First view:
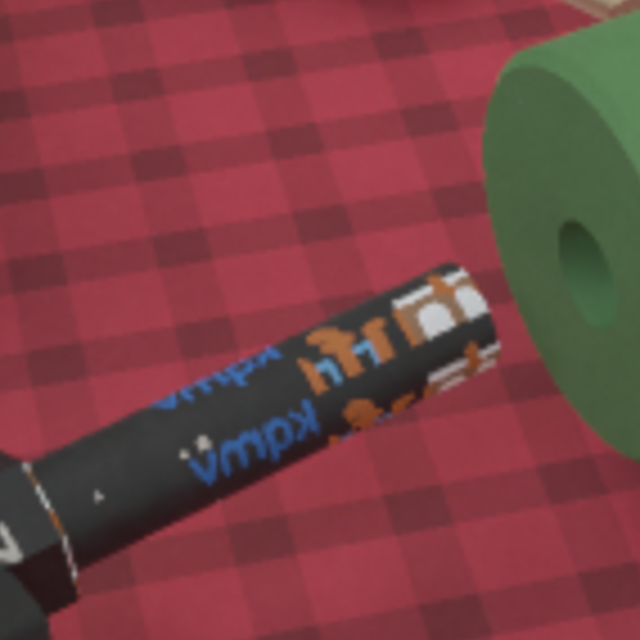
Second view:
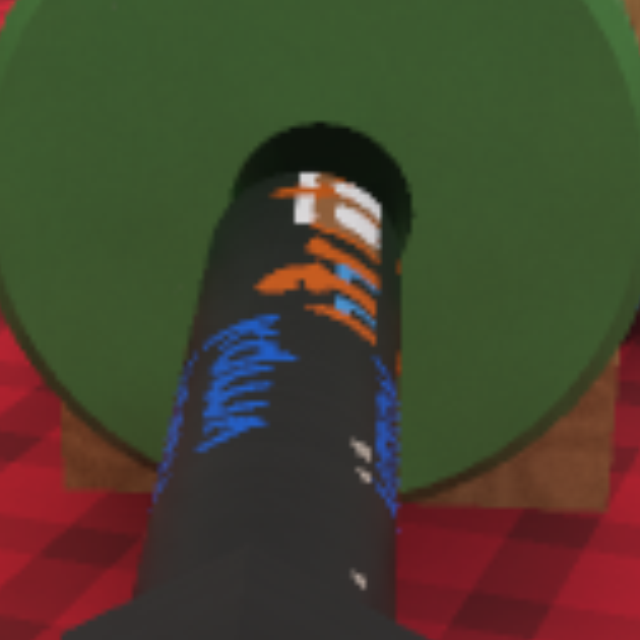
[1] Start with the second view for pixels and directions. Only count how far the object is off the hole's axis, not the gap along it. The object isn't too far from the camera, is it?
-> No, it isn't.

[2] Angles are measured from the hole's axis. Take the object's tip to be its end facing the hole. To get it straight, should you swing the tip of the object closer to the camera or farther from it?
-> farther

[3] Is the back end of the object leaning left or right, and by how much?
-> Right, 2.7°

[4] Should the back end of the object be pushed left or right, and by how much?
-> Left, 2.7°
